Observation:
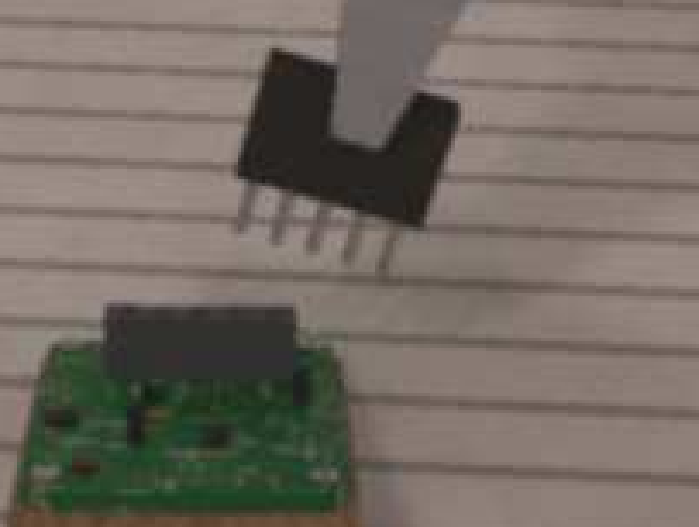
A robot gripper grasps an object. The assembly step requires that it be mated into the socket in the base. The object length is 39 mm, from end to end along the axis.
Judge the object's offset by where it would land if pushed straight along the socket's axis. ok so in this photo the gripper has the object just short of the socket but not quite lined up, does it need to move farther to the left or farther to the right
farther to the left
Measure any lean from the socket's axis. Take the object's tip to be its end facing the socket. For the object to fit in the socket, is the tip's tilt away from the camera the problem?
Yes
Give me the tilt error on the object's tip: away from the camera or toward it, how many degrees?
Away from the camera, 2.8°
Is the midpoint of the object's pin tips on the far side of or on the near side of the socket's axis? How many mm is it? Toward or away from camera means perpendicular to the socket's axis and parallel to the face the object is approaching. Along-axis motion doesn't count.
Hard to tell from this view: somewhere between 3.0 mm to the near side and 7.0 mm to the far side. I'd look again from closer, or from another side.
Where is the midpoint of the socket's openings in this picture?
(200, 311)
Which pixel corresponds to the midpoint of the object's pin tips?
(310, 252)
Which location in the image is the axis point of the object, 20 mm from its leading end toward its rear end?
(338, 165)
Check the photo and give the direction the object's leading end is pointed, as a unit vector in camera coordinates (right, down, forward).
[-0.27, 0.83, 0.48]
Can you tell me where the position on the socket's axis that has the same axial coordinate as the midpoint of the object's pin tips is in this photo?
(200, 253)
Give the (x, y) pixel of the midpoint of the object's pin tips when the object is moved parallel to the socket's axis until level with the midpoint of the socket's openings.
(309, 310)
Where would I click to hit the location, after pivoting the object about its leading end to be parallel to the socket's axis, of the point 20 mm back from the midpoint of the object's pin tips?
(312, 160)
